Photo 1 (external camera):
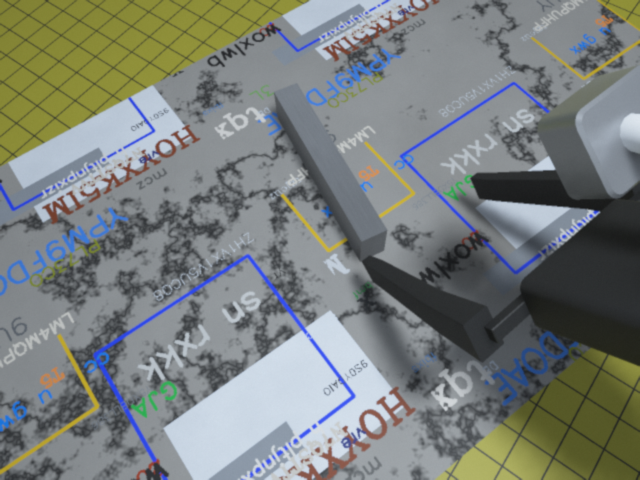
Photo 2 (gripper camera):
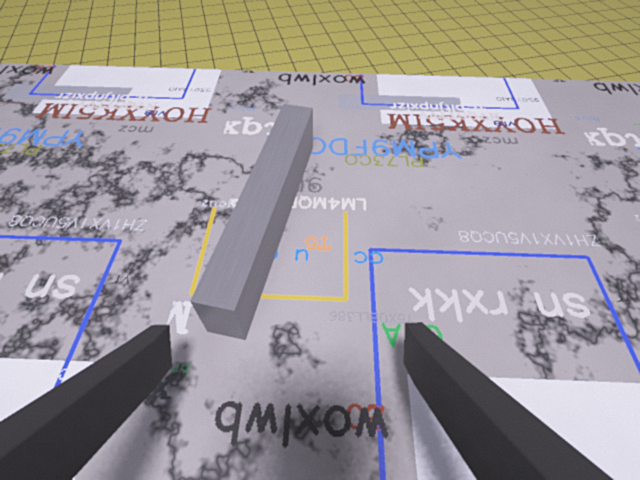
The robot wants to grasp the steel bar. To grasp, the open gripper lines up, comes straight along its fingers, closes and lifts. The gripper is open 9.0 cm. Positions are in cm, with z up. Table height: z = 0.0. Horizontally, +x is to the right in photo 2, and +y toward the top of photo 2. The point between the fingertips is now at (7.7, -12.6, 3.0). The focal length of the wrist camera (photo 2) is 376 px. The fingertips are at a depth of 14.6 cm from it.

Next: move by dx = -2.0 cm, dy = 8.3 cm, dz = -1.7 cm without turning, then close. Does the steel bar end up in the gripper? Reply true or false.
true
